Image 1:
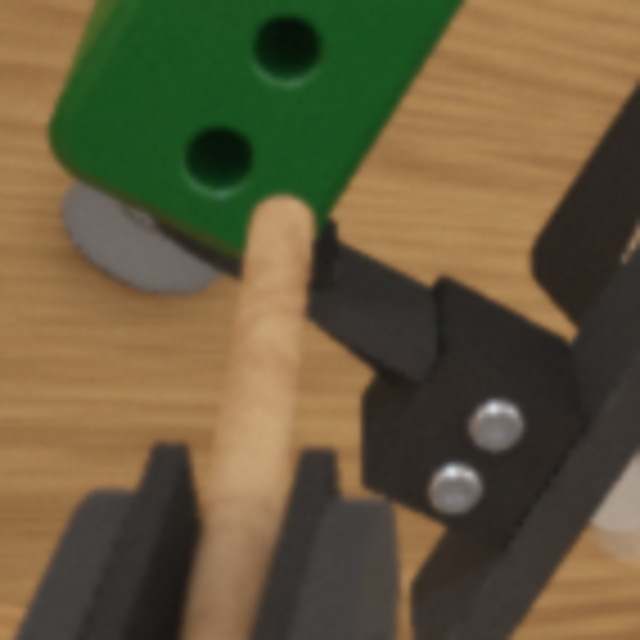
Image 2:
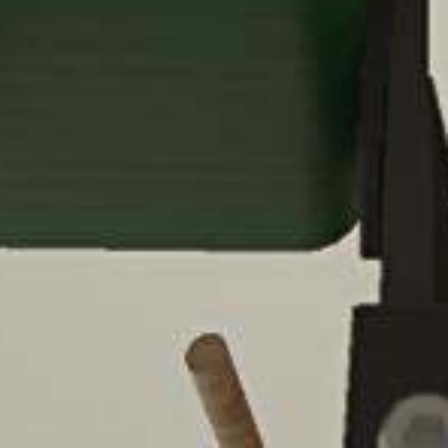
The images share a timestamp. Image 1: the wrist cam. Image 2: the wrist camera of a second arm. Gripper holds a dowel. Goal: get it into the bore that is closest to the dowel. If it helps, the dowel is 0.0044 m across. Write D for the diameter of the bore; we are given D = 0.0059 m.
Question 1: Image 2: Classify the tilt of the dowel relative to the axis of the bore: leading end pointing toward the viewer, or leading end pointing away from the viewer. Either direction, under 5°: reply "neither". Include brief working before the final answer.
Leading end at (206, 352)
10 mm back along its center line: (226, 406)
If it were straight, that would be at (212, 405)
The difference has a component of 5.8 px toward the viewer
At about 9.16 px/mm, that's 5.8 / 9.16 = 0.6 mm
Its back end leans asin(0.6 / 10) = 3° that way, so its leading end points away from the viewer
=> neither

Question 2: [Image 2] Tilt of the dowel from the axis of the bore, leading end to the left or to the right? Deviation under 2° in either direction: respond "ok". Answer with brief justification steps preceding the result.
Leading end at (206, 352)
10 mm back along its center line: (226, 406)
If it were straight, that would be at (212, 405)
The difference has a component of 13.6 px to the right
At about 9.75 px/mm, that's 13.6 / 9.75 = 1.4 mm
Its back end leans asin(1.4 / 10) = 8° that way, so its leading end points to the left
=> left

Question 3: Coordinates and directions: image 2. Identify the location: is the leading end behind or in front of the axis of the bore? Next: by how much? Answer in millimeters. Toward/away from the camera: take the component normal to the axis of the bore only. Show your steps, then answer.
Image 2: leading end at (206, 352), bore at (149, 147)
Image 1: leading end at (282, 223), bore at (287, 50)
Let g be the gap along the axis, d the offset away from image 2's camera, and s the offset to the right in image 2
s ≈ 2.6 mm
In image 2 it looks 21.1 mm out along the axis: 0.63 g - 0.77 d + 0.01 s = 21.1
In image 1 it looks 0.1 mm across the axis (right is positive): -0.7 d - 0.71 s = 0.1
Solving: g = 30.1 mm, d = -2.8 mm
=> in front, 2.8 mm
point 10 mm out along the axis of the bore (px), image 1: (285, 87)
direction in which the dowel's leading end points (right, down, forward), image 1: [-0.14, -0.46, 0.88]
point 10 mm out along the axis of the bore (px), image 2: (159, 215)
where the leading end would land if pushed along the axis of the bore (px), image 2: (182, 165)
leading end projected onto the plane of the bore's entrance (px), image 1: (286, 91)
